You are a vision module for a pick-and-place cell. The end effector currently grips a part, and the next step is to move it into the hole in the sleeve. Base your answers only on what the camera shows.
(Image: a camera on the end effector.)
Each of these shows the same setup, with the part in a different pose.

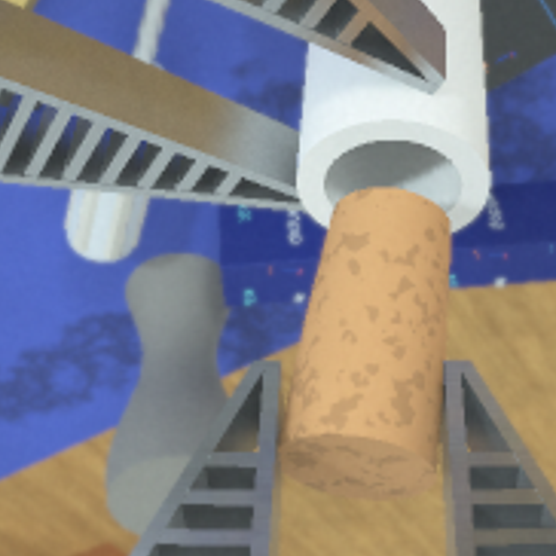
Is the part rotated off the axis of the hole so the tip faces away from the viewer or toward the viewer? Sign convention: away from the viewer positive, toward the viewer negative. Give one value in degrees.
-3

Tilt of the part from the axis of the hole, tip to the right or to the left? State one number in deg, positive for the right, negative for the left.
+6
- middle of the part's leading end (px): (391, 224)
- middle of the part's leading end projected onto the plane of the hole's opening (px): (392, 186)
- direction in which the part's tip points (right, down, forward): [0.12, -0.84, 0.53]
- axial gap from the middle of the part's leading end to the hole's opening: 5.8 mm

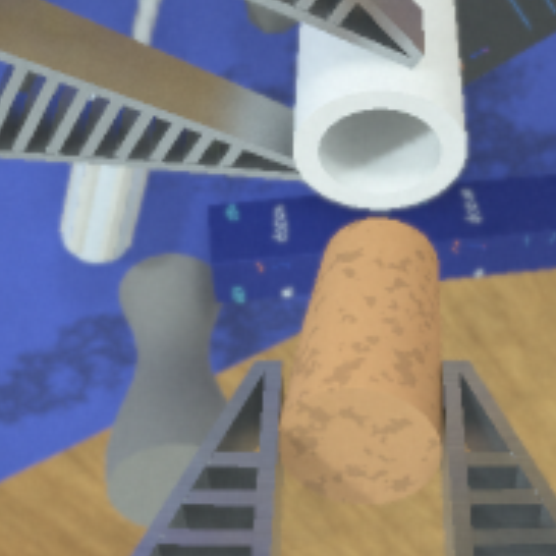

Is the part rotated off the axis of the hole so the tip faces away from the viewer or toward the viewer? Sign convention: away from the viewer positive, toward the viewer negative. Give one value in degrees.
+16

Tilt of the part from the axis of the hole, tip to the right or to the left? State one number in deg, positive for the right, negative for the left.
+5
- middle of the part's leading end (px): (380, 266)
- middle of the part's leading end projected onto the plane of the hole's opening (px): (379, 144)
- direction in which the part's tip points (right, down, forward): [0.07, -0.61, 0.79]
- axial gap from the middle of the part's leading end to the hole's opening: 20.6 mm

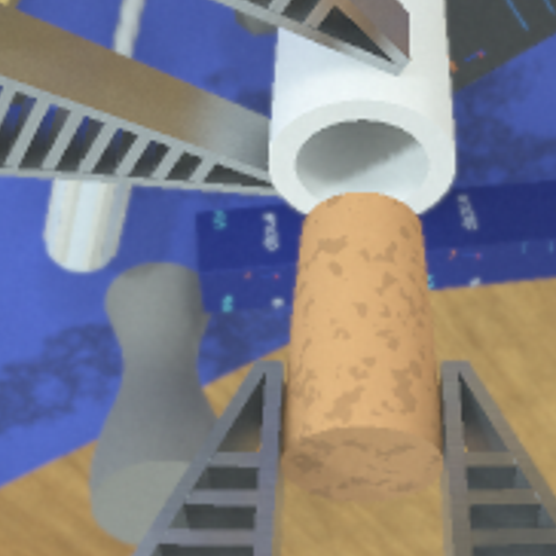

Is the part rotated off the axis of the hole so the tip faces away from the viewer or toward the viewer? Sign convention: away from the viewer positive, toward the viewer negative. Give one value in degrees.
0

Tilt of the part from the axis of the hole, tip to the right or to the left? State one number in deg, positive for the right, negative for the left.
0
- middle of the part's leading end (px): (361, 231)
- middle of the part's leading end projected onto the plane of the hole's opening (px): (361, 166)
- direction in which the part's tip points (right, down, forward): [-0.01, -0.80, 0.59]
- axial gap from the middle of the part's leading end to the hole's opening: 10.3 mm

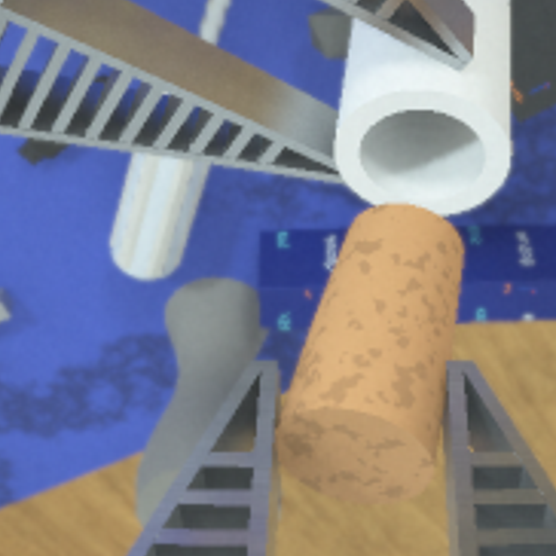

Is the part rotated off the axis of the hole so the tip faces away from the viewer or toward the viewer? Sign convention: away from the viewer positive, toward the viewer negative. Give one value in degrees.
+4

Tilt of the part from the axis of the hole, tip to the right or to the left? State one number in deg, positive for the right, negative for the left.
+7
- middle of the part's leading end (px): (405, 246)
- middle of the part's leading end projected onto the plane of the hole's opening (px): (413, 144)
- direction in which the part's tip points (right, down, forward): [0.18, -0.72, 0.67]
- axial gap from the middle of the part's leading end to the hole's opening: 17.8 mm

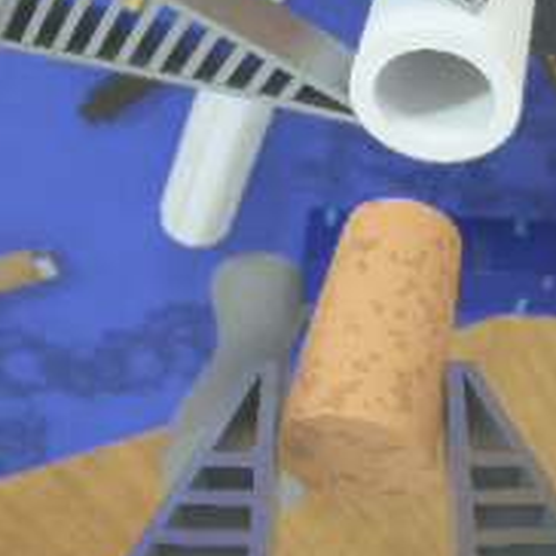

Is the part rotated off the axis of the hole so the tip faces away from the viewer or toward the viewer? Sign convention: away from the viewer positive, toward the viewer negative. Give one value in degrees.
0

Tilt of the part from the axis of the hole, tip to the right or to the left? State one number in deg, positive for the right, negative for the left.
0
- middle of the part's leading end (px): (402, 239)
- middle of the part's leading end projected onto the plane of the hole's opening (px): (433, 99)
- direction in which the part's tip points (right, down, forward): [0.17, -0.76, 0.63]
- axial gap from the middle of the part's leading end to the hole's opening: 26.3 mm

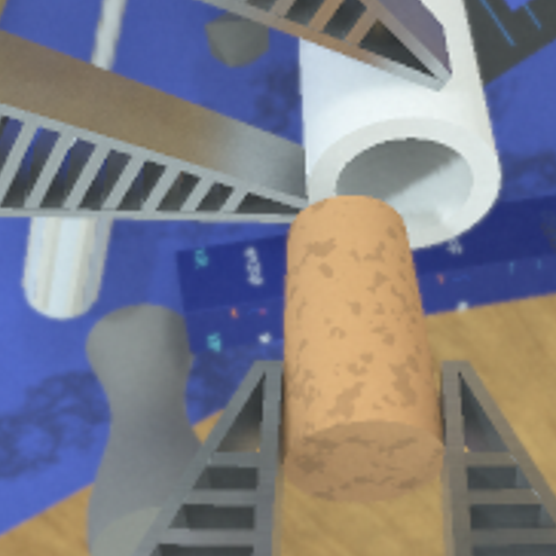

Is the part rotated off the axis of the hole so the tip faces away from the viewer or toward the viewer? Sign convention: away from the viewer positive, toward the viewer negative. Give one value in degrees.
+1

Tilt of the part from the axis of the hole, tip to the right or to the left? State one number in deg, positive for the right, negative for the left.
+1
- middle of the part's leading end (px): (347, 235)
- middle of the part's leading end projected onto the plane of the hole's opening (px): (344, 207)
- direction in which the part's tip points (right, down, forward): [-0.08, -0.78, 0.62]
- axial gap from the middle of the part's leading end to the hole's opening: 4.6 mm

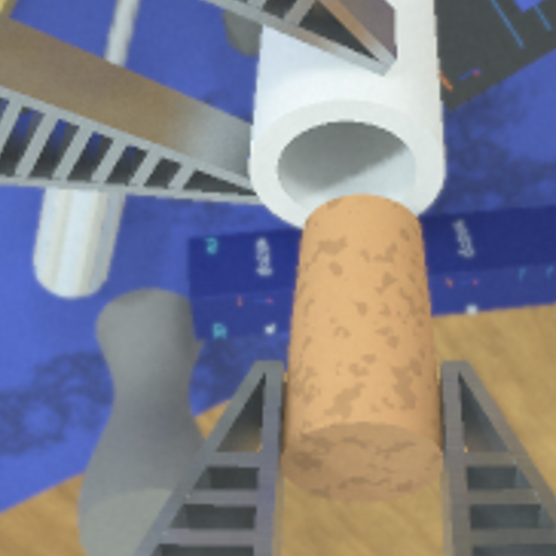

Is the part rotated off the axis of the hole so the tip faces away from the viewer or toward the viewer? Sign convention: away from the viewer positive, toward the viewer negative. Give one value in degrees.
0

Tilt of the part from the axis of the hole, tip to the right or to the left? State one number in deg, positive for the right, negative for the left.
0
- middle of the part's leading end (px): (361, 234)
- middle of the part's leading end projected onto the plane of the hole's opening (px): (361, 200)
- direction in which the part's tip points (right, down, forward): [-0.01, -0.78, 0.62]
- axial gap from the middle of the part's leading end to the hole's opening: 5.5 mm

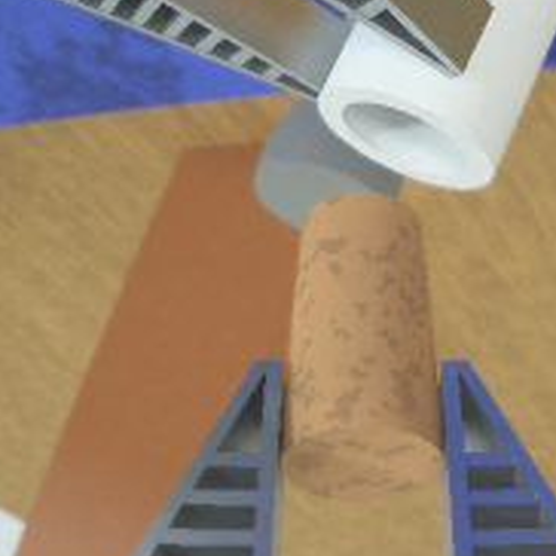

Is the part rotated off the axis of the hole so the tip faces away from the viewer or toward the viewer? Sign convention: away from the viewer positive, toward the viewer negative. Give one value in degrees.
+26

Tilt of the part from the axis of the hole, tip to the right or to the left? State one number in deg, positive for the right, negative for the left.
-19
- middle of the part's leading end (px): (361, 231)
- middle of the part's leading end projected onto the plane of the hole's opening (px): (404, 140)
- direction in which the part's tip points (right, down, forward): [-0.01, -0.80, 0.59]
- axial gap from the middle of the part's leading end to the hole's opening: 12.8 mm
